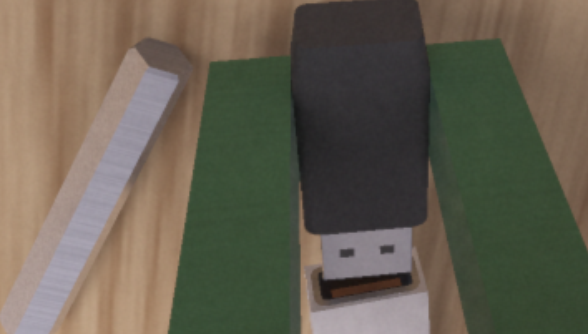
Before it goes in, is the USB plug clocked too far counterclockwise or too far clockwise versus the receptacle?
clockwise

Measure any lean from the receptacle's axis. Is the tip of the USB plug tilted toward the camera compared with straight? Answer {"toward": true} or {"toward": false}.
{"toward": false}

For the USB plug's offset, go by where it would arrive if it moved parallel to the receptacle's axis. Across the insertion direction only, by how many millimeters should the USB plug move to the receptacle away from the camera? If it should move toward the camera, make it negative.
+1 mm

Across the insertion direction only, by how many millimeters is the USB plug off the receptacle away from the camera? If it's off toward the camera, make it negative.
-1 mm
